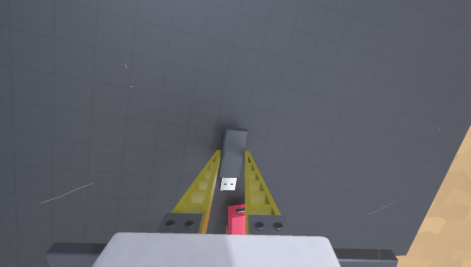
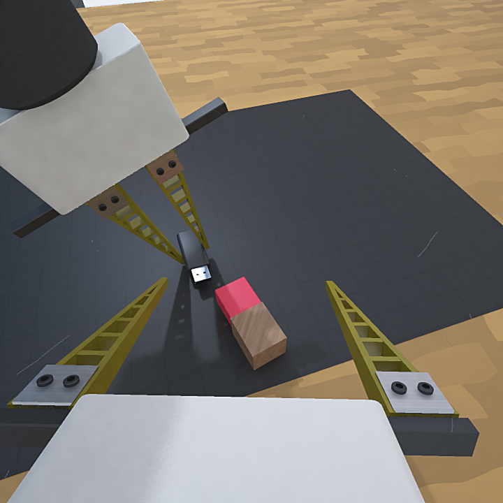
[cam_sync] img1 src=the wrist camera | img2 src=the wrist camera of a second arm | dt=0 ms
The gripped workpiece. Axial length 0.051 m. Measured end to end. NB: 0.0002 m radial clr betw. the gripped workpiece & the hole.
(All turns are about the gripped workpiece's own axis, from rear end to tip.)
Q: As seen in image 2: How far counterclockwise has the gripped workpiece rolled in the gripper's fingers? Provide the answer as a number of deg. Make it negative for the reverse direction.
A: -17
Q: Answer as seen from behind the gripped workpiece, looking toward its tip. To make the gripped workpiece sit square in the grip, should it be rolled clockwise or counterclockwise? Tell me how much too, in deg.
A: clockwise, 17 deg
